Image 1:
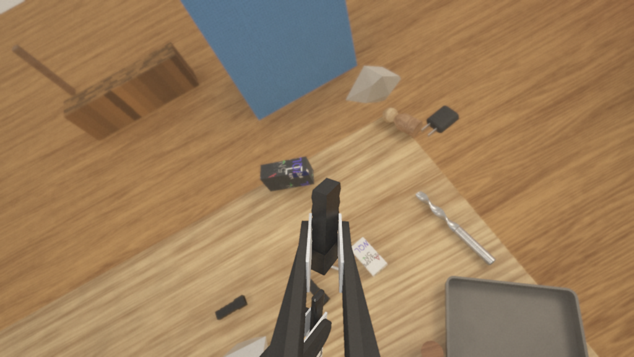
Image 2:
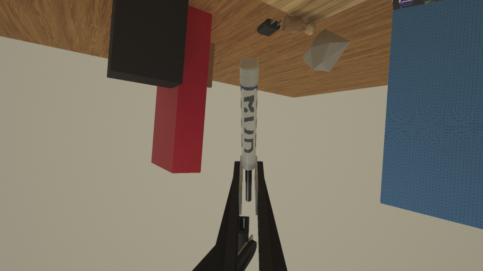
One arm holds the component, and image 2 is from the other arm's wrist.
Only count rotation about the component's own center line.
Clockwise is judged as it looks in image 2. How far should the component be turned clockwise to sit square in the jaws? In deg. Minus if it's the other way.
30
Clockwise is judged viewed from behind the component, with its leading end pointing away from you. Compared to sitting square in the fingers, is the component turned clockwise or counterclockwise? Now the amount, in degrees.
clockwise, 30°
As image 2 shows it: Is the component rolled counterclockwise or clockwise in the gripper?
counterclockwise
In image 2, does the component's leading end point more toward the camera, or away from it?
toward
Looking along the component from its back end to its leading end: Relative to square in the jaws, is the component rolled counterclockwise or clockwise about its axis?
clockwise
